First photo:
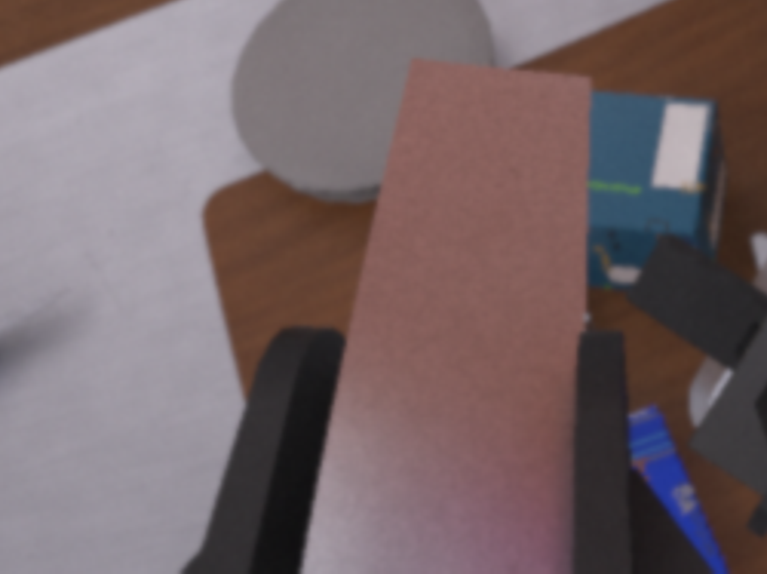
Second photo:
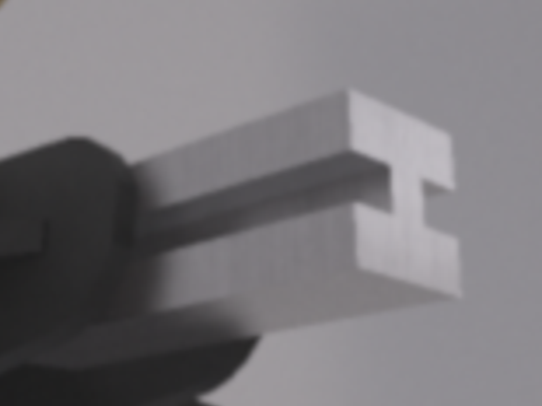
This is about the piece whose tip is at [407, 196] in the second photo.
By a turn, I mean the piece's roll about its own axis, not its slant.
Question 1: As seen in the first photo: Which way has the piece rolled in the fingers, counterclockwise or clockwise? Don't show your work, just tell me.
Clockwise
